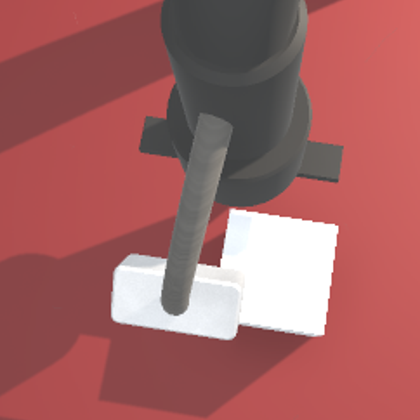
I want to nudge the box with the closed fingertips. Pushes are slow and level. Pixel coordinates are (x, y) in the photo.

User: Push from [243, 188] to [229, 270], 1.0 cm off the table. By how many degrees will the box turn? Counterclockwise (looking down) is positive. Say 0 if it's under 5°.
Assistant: 27
